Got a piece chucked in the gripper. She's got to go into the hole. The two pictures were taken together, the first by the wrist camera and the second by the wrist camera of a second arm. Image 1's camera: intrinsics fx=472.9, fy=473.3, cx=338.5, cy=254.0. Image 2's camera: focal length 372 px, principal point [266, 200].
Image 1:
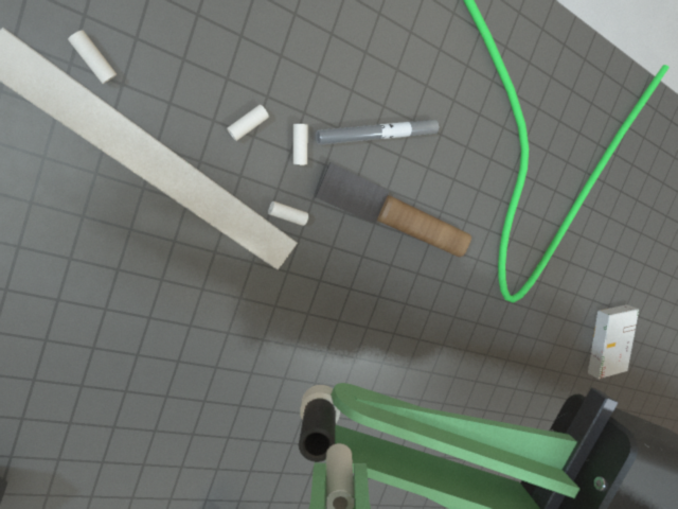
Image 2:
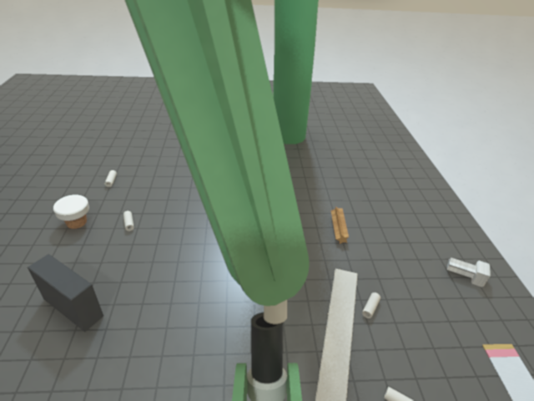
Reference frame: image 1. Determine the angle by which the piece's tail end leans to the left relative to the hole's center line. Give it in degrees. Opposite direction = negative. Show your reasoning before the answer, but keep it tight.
Tip at [339, 455]
20 mm back along its center line: [340, 499]
If it were straight, that would be at [338, 497]
The difference has a component of 1.8 px to the right
At about 3.73 px/mm, that's 1.8 / 3.73 = 0.5 mm
Its tail end leans asin(0.5 / 20) = 1° that way, so its tip points to the left
Final answer: -1
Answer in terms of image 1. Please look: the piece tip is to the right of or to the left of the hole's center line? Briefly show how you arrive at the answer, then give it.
Tip at [339, 455], hole at [316, 445]
Gap along the axis ≈ 5.5 mm
Pushed straight in, it lands at [339, 445]
Its miss has a component of 22.5 px to the right
Scale that way ≈ 3.11 px/mm
Offset = 22.5 / 3.11 = 7.2 mm
Final answer: Right
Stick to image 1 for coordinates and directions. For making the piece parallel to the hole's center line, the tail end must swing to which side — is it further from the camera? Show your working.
If it were straight, the piece would be seen about 31° from end-on
It's seen about 33° from end-on
Its tail end leans 33 - 31 = 2° further from the camera, so its tip points nearer to the camera
Final answer: No
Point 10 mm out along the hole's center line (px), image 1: [314, 463]
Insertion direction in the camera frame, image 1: [0.01, -0.14, 0.99]
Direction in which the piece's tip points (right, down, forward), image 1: [-0.02, -0.18, 0.98]
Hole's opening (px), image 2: [266, 320]
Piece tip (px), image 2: [275, 316]
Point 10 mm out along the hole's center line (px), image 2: [266, 295]
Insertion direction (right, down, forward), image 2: [0.00, 0.97, 0.24]
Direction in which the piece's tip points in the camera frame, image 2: [0.03, 0.96, 0.28]
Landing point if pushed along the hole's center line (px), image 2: [275, 331]
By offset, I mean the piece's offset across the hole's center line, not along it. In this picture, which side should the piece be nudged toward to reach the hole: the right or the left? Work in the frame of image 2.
It should be nudged toward the left.
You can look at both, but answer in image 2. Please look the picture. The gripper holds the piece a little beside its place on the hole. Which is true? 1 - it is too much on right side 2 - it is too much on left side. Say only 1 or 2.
1
